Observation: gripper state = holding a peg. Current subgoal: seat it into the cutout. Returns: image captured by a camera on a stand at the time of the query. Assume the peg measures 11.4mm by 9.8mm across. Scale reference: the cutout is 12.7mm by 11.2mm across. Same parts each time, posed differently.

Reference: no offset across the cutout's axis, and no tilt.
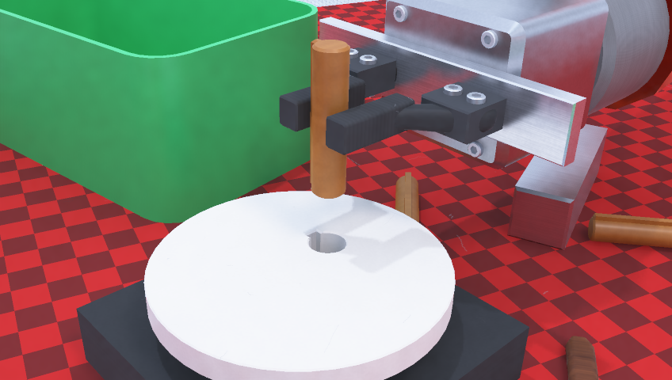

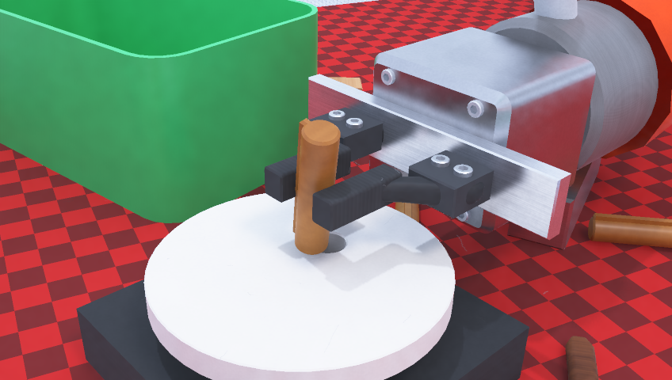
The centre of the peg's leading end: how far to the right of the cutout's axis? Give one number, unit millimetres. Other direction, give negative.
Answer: -5

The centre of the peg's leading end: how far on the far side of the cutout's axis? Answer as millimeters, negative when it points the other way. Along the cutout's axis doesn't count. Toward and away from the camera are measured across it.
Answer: -3

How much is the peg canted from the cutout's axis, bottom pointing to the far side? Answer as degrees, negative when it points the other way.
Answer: 16
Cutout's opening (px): (327, 241)
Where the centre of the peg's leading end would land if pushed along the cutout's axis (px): (311, 247)
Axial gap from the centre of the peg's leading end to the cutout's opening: 1 mm

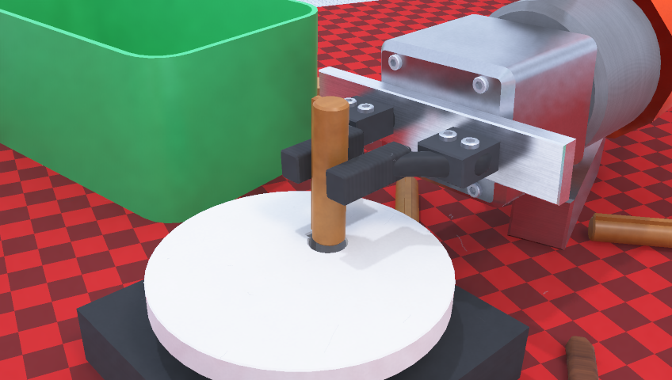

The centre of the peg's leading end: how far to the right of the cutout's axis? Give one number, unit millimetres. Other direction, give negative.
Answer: 0

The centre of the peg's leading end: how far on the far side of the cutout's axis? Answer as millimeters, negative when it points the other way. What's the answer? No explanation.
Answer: 0

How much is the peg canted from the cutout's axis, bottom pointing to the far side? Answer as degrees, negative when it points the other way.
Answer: 0
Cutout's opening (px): (327, 241)
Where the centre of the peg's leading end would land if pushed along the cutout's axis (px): (328, 241)
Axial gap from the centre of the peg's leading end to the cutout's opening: 1 mm

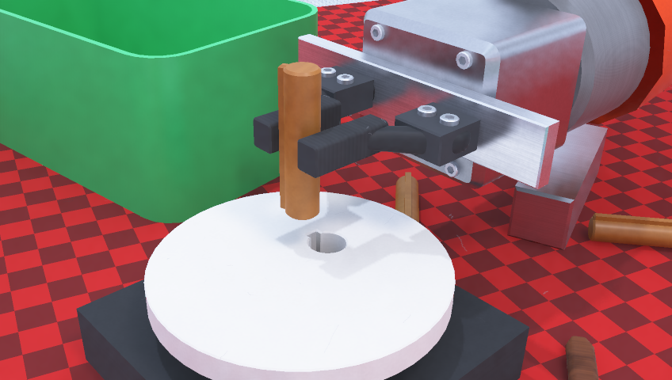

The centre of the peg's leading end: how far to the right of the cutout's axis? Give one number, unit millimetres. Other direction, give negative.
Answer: -7

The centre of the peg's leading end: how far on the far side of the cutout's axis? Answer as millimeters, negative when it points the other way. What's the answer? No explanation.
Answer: -3

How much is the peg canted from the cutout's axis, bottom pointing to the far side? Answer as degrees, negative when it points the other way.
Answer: 0
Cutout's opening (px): (327, 241)
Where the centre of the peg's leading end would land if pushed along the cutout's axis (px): (302, 247)
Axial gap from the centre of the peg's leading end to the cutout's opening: 12 mm

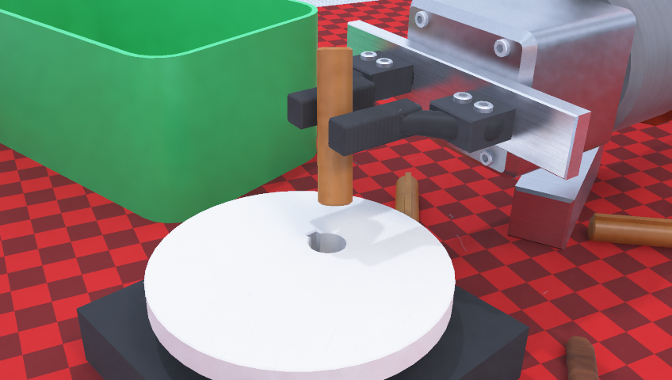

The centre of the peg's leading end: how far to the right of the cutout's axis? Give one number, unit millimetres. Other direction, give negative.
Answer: 2

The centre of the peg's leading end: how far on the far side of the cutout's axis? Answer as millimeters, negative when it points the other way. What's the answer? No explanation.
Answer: -4

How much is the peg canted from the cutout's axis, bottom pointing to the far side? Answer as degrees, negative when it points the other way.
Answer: -20
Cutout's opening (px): (327, 241)
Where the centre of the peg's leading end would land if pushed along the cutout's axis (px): (334, 249)
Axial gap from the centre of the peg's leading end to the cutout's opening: 15 mm
